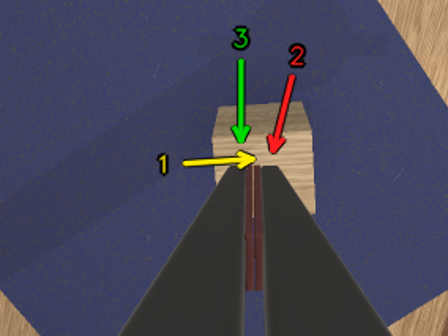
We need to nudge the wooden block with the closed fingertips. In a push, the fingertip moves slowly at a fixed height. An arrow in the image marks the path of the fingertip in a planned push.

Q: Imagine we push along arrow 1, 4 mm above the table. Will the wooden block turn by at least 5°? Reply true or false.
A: true

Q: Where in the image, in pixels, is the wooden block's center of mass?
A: (263, 156)

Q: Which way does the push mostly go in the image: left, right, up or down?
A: right

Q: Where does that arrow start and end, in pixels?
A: From (185, 163) to (252, 158)
